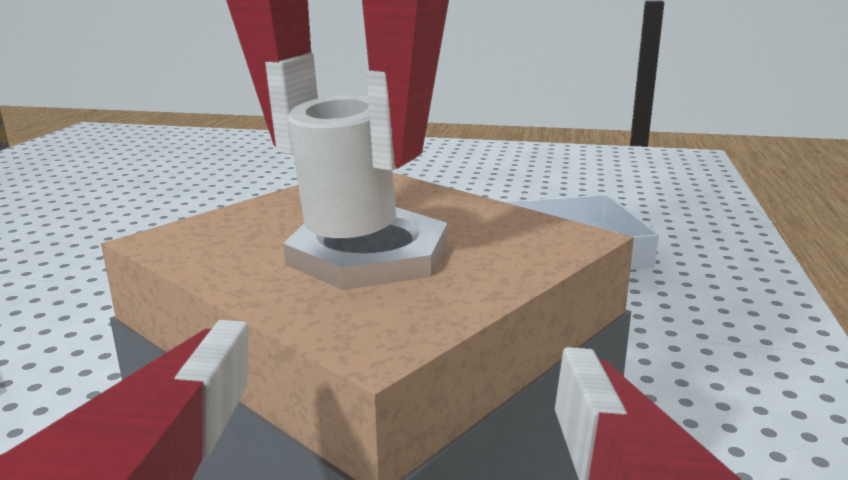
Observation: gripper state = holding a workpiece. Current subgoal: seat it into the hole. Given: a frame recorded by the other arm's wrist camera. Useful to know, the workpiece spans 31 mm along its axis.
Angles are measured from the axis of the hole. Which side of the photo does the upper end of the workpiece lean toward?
The left.
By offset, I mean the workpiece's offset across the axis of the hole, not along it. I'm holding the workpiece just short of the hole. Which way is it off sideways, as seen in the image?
Left.
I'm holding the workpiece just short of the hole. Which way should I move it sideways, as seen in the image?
Right.
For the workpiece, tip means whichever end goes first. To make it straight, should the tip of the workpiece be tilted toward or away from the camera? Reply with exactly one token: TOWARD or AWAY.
TOWARD
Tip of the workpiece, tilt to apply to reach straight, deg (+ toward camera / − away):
5°
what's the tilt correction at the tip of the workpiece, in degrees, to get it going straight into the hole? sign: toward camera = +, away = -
+5°
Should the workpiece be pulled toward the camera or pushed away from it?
pushed
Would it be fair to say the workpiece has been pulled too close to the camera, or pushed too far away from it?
pulled
